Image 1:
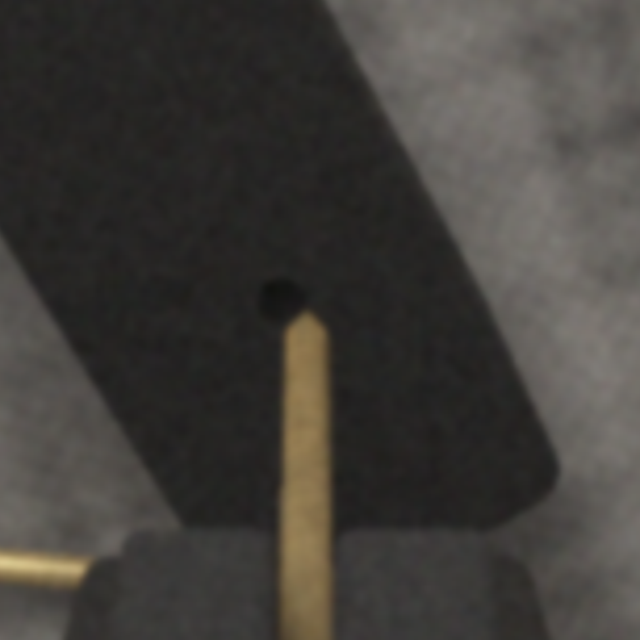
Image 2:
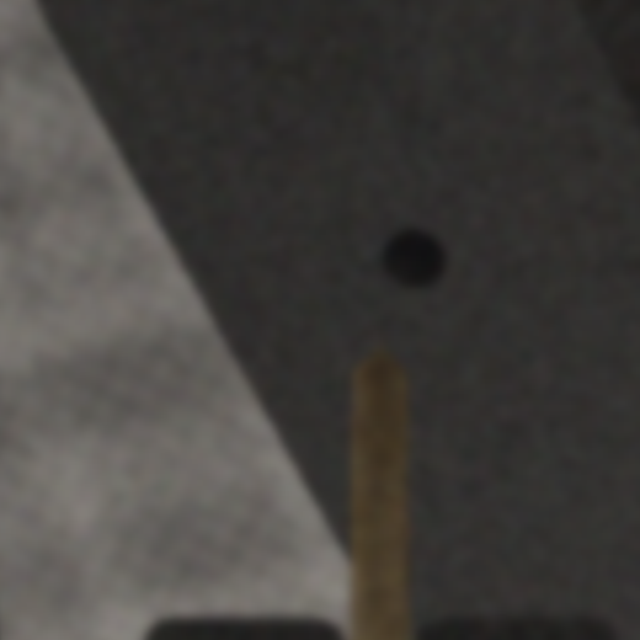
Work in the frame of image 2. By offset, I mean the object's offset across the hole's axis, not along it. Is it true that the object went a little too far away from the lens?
Yes
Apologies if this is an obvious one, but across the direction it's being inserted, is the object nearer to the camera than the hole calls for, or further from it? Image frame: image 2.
further
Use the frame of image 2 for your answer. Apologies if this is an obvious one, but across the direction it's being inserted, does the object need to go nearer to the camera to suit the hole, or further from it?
nearer
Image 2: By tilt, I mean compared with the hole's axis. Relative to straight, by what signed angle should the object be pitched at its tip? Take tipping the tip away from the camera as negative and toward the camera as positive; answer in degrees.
+2°
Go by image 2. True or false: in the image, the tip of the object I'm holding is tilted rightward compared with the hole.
False
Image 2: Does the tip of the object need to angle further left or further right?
Further right
